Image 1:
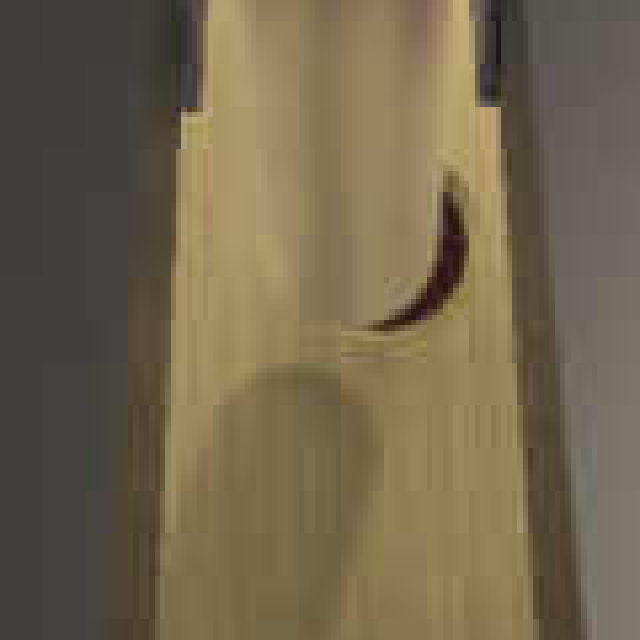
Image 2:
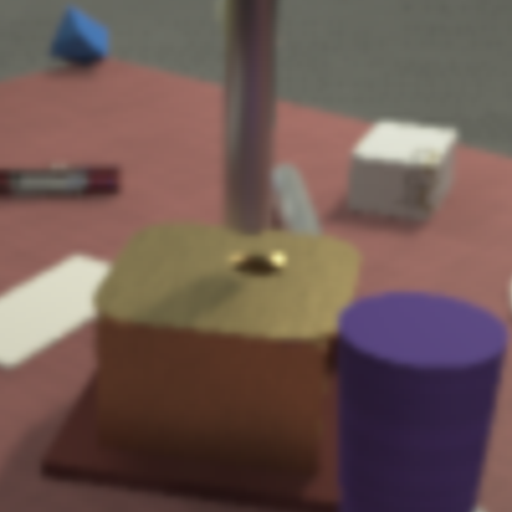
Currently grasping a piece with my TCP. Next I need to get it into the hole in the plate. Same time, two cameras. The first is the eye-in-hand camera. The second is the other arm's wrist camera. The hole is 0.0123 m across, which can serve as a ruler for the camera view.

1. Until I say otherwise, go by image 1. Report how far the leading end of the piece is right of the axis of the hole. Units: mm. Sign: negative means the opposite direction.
-2

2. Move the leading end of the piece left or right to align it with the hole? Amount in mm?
Right, 2 mm

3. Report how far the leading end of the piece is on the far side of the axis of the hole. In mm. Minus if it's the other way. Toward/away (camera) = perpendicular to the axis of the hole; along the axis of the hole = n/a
-3

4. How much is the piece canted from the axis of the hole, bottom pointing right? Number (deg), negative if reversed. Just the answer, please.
1

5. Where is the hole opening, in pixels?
(383, 240)

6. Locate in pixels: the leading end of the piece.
(350, 243)

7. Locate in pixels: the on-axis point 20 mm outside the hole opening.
(386, 147)

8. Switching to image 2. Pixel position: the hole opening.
(257, 263)

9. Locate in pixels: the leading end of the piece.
(246, 229)

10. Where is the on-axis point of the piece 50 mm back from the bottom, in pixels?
(251, 23)

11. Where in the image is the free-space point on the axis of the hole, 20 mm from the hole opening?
(260, 186)

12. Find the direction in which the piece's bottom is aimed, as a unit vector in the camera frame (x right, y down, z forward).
[0.00, 0.93, 0.35]

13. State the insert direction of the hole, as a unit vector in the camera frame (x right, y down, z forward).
[0.00, 0.93, 0.36]

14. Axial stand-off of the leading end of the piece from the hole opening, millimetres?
10 mm

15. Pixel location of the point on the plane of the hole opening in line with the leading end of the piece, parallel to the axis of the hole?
(245, 267)

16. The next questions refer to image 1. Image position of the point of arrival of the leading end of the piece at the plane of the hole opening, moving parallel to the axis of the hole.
(350, 286)

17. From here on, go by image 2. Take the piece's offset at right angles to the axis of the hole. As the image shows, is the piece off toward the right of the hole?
No

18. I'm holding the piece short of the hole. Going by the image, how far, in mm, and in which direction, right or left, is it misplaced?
3 mm, left
